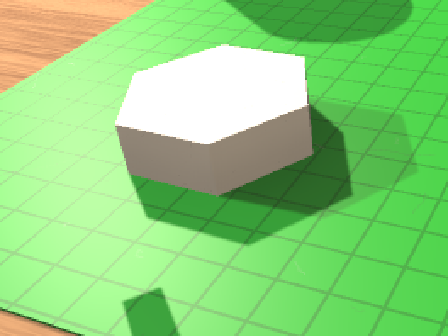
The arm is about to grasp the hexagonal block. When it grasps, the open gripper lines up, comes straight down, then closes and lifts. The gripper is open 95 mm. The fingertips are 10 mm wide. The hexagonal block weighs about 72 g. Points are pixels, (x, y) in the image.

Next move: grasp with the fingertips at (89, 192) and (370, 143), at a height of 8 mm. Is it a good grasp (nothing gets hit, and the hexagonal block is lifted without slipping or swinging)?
No.
